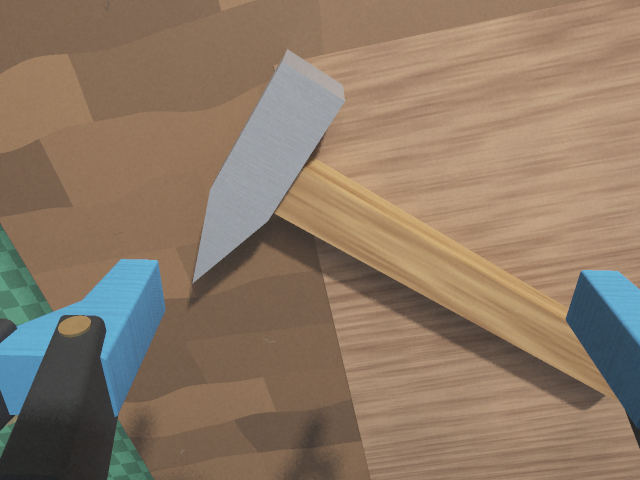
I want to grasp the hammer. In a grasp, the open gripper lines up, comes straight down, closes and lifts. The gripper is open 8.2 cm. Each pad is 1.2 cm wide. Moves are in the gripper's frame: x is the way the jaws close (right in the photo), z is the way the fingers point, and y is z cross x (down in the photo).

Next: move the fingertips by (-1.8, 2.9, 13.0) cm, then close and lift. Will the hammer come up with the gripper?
Yes

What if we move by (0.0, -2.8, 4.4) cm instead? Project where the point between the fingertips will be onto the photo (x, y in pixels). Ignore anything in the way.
(362, 98)
